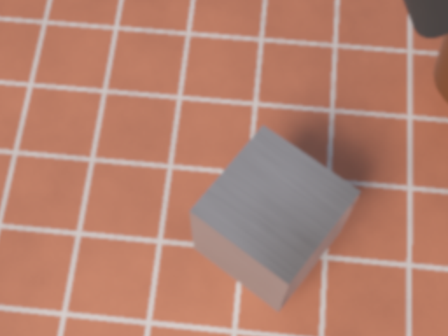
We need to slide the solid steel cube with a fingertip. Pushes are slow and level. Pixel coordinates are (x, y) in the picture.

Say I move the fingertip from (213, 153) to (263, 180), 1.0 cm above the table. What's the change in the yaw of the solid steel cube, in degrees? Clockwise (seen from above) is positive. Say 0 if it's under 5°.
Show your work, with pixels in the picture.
In the picture, it goes mostly right.
The center of mass is at (271, 221). Projected to the push's height, it's at (268, 232).
The push's line passes above the center of mass.
Pushing right, above the center of mass, turns it clockwise.
Answer: 26
